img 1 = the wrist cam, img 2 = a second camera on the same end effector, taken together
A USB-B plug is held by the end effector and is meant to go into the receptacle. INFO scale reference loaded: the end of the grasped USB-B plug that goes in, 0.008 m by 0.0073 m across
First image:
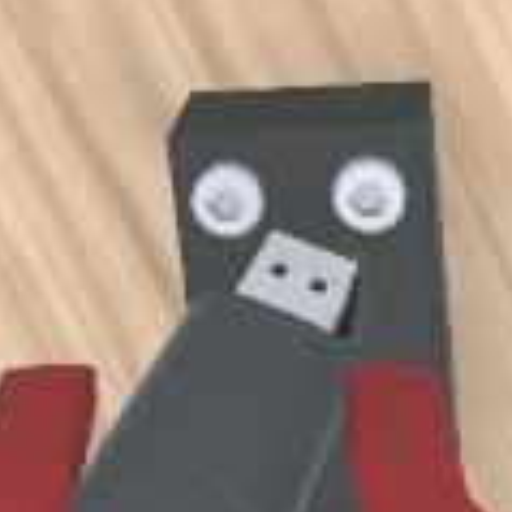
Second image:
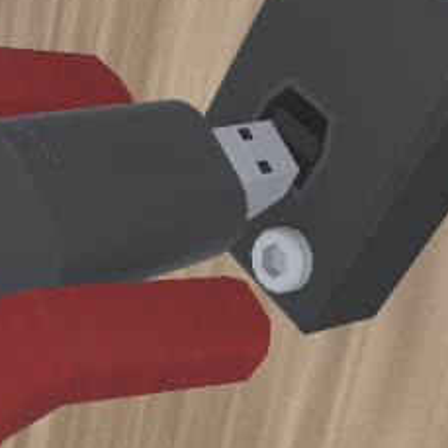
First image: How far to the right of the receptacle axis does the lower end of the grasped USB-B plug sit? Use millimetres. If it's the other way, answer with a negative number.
-1.3

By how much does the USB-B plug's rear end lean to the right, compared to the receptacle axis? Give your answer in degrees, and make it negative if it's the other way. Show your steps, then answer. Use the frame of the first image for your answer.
Tip at (305, 279)
20 mm back along its center line: (235, 414)
If it were straight, that would be at (276, 402)
The difference has a component of 37.2 px to the left
At about 13.32 px/mm, that's 37.2 / 13.32 = 2.8 mm
Its rear end leans asin(2.8 / 20) = 8° that way, so its tip points to the right
Answer: -8

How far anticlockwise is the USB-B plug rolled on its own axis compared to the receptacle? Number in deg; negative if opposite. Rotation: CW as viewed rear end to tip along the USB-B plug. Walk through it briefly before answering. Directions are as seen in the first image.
Across its tip, its midline runs from (263, 262) to (347, 296)
Matched to the receptacle, that would run from (262, 277) to (349, 281)
So it's rolled about 21° clockwise
Answer: -21

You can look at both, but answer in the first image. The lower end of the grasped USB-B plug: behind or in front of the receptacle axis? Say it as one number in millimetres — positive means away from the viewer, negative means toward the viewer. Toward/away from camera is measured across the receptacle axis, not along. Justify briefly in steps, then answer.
The first image: tip at (305, 279), receptacle at (315, 300)
The second image: tip at (258, 164), receptacle at (290, 134)
Let g be the gap along the axis, d the offset away from the first image's camera, and s the offset to the right in the first image
s ≈ -1.3 mm
In the first image it looks -1.5 mm out along the axis: 0.47 g + 0.88 d + 0.01 s = -1.5
In the second image it looks 3.2 mm out along the axis: 0.63 g - 0.65 d + 0.43 s = 3.2
Solving: g = 2.7 mm, d = -3.1 mm
Answer: -3.1

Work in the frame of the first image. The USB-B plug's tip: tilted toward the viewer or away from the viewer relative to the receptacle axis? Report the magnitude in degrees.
Toward, 6°

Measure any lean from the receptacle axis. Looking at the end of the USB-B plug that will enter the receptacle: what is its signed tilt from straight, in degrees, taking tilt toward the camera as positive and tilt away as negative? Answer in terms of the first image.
6°
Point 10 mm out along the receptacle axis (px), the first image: (302, 356)
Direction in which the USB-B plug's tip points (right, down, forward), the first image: [0.30, -0.27, 0.92]
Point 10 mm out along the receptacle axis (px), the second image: (220, 137)
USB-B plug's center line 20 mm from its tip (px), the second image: (132, 191)
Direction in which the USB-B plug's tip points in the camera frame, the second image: [0.63, -0.14, 0.77]
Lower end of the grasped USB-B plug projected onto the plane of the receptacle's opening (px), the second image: (276, 163)
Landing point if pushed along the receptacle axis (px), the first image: (308, 265)

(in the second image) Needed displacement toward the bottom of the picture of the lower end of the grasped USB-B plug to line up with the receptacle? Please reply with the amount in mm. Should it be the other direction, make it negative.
-2.7

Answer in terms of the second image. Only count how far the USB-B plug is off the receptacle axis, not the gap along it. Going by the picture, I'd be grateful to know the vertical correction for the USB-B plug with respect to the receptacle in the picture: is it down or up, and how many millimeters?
Up, 2.7 mm

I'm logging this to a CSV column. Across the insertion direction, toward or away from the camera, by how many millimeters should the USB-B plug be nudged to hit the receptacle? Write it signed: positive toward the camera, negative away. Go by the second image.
2.0
